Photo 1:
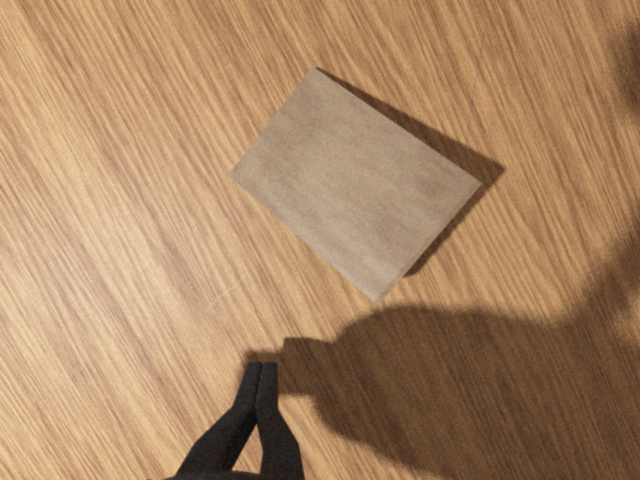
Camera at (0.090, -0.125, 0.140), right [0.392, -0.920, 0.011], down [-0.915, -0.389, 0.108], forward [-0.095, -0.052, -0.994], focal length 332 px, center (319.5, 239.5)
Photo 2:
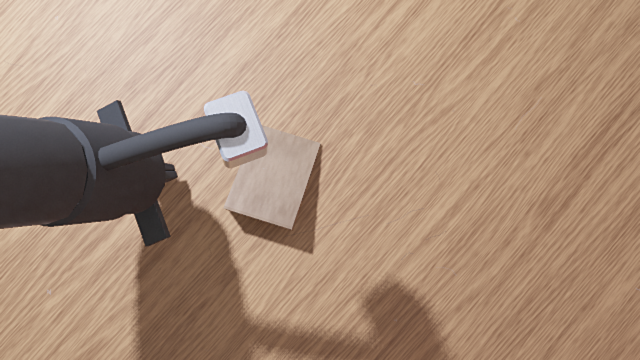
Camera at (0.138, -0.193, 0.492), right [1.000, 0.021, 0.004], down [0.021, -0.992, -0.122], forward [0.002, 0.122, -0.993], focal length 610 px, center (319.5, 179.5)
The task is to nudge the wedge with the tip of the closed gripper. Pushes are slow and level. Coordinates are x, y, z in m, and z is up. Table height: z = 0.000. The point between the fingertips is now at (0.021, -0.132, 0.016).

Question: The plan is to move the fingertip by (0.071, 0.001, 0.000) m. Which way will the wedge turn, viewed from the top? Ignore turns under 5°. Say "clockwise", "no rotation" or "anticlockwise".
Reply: clockwise

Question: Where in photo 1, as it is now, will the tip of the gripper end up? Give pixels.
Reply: (332, 206)

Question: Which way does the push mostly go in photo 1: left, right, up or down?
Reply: up

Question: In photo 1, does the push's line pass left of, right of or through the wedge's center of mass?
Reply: Left of it

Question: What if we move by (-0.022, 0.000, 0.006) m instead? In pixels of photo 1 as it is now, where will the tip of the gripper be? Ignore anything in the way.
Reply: (239, 430)

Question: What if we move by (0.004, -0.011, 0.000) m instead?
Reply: (294, 373)

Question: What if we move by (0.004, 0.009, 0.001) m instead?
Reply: (244, 356)
